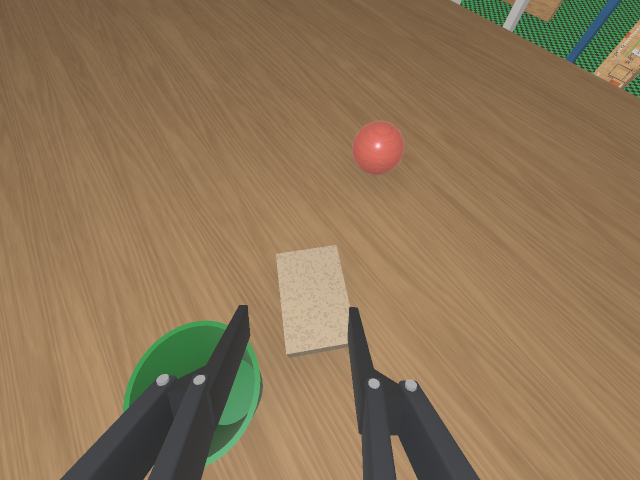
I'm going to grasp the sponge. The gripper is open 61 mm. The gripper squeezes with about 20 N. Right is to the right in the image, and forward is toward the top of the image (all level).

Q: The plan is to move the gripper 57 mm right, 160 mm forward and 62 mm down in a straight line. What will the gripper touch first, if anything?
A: Nothing
